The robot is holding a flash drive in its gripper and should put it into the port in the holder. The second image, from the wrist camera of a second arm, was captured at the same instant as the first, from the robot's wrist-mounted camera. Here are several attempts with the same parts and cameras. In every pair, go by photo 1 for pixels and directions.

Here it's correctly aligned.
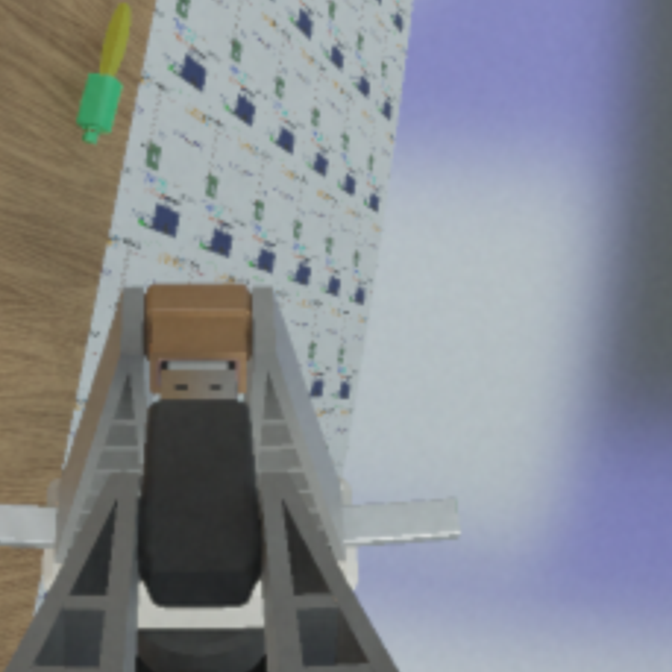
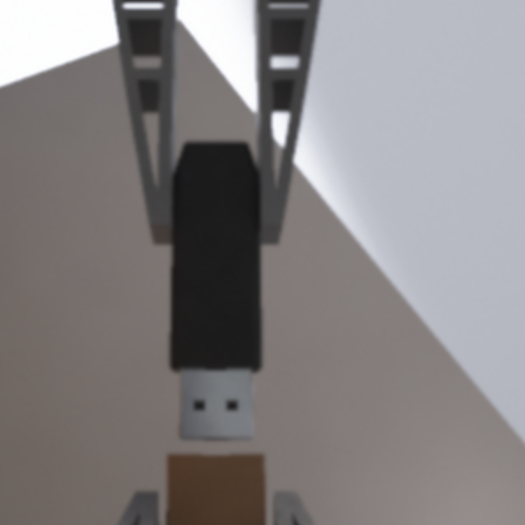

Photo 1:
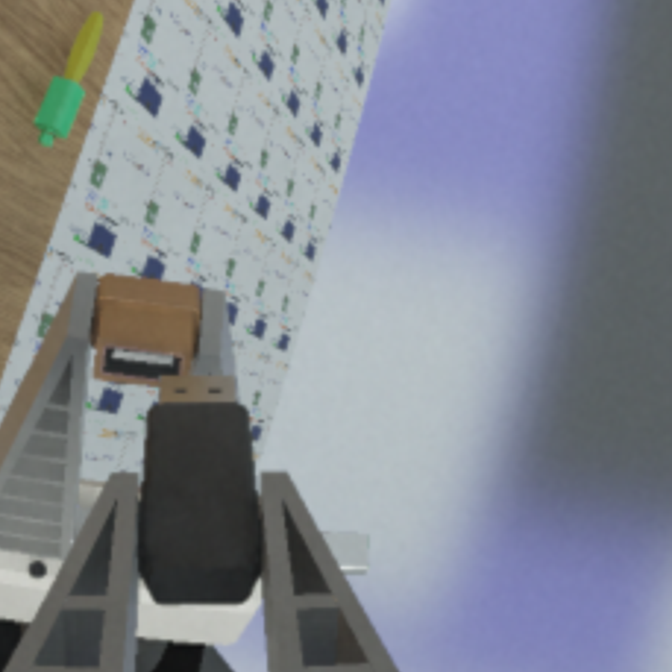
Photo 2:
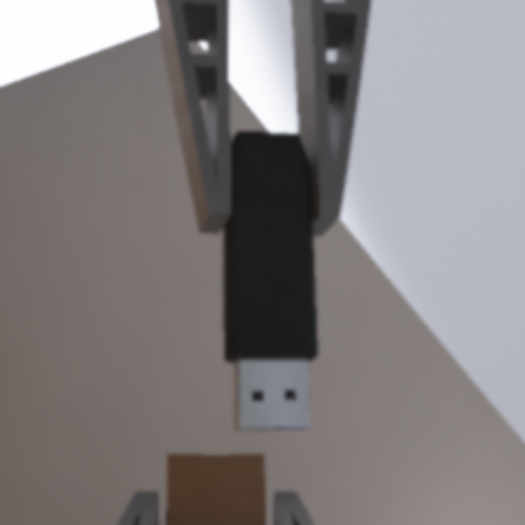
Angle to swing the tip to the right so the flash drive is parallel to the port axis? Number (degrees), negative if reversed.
0
